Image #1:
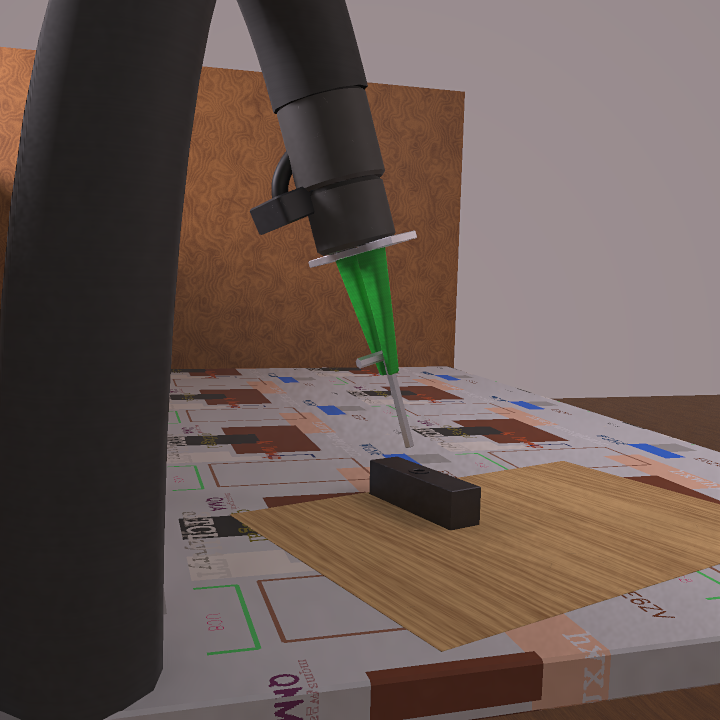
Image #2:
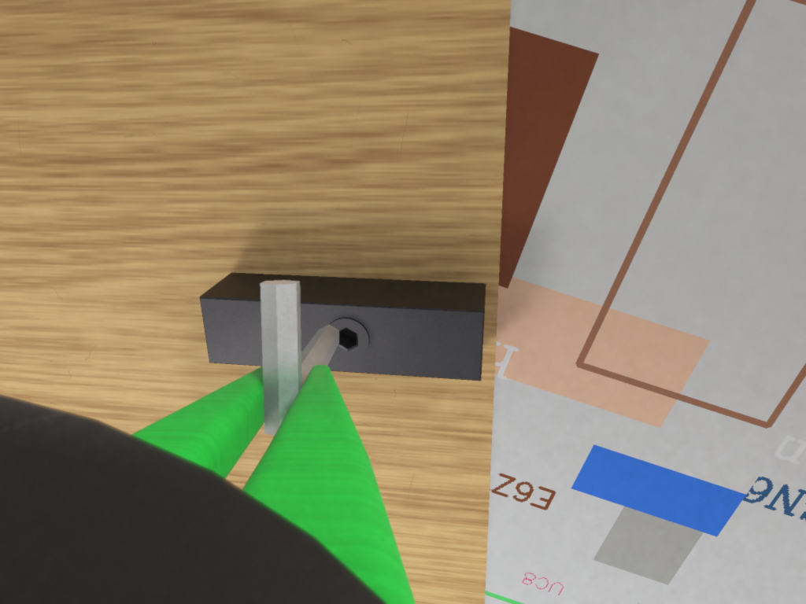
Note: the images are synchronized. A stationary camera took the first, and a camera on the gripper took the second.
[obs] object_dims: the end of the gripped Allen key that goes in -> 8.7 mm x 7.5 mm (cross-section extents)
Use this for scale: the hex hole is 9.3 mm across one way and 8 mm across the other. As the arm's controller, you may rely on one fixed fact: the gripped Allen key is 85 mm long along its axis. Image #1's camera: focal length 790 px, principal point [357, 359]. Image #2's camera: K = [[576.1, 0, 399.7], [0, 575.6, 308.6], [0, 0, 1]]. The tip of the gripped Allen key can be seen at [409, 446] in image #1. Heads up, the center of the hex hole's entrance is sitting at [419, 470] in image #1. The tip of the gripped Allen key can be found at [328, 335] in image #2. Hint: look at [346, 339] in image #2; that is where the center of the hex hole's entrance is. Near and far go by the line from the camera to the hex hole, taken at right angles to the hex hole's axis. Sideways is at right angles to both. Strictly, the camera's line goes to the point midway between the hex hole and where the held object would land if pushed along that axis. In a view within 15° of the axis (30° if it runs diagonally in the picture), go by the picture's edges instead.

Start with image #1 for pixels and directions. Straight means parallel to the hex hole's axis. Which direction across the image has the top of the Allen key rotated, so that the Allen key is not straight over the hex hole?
Left

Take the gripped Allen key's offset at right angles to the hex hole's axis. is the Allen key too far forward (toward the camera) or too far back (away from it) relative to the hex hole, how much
too far forward, 8 mm
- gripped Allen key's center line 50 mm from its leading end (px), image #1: [395, 389]
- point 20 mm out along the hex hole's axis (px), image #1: [420, 447]
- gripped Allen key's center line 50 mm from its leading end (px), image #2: [306, 373]
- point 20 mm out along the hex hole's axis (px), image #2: [333, 362]
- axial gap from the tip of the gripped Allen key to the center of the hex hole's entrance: 0.022 m
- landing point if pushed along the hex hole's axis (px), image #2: [343, 312]
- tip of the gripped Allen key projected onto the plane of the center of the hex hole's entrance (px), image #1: [408, 471]
